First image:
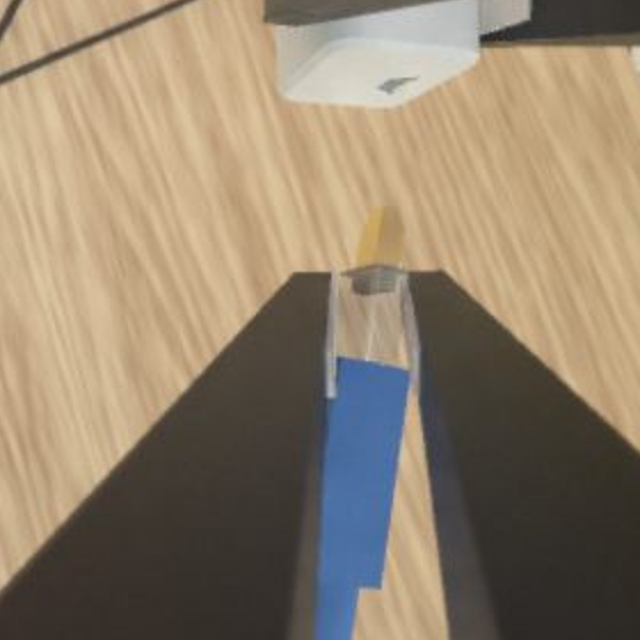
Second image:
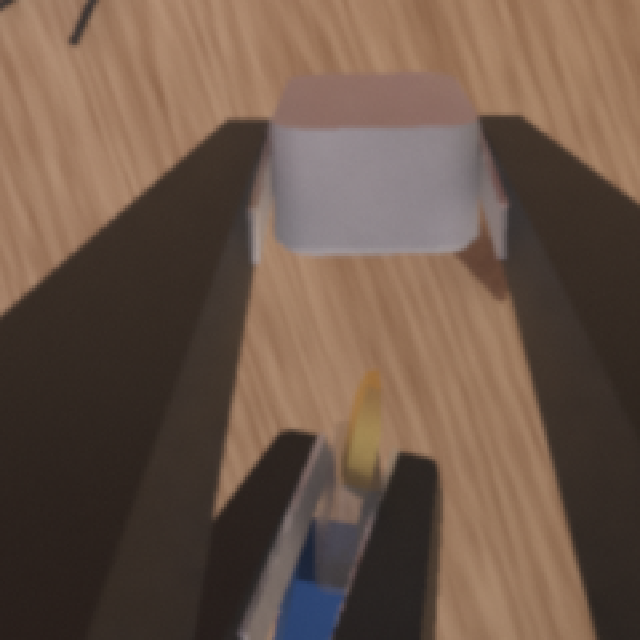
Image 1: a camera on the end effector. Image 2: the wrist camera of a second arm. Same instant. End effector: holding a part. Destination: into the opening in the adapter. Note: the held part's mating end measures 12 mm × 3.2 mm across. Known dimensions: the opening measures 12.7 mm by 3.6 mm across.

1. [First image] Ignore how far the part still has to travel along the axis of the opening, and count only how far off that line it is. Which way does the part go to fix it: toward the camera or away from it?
Away from the camera, 8.0 mm.
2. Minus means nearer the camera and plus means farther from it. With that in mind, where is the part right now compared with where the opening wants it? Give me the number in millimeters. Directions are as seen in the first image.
-8.0 mm
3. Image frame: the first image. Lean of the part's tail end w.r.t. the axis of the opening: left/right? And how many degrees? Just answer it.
Left, 9.8°
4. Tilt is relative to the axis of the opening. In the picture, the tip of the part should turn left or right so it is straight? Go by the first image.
left
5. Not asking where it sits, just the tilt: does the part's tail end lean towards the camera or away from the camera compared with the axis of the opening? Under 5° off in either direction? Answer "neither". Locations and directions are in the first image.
Towards
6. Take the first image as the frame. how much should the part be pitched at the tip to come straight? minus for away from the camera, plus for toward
+9.9°
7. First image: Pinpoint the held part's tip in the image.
[382, 208]
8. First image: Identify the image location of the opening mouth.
[391, 85]
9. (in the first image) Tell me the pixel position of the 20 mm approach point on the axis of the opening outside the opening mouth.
[394, 198]
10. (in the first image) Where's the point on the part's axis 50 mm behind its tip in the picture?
[328, 547]
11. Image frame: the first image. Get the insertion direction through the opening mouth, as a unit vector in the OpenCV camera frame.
[-0.01, -0.99, 0.16]
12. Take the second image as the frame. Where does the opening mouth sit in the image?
[405, 203]
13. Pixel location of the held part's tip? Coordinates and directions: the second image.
[373, 378]
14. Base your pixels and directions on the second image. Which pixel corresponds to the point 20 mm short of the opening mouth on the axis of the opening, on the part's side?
[406, 337]
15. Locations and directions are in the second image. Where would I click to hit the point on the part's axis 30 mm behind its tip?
[328, 590]
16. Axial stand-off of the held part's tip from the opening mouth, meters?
0.0226 m
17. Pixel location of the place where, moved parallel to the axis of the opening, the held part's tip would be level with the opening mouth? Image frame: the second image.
[371, 220]
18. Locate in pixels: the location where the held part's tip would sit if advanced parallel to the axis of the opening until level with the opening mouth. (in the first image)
[380, 73]
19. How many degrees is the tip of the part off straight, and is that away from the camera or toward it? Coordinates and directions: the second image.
5.6°, away from the camera
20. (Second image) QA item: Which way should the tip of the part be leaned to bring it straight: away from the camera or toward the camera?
The tip should be leaned 5.6° toward the camera.
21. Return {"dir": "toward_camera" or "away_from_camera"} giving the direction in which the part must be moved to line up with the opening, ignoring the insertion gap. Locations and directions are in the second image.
{"dir": "away_from_camera"}
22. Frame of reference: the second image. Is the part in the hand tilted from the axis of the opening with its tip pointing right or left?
Right
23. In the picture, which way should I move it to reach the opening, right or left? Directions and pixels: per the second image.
right
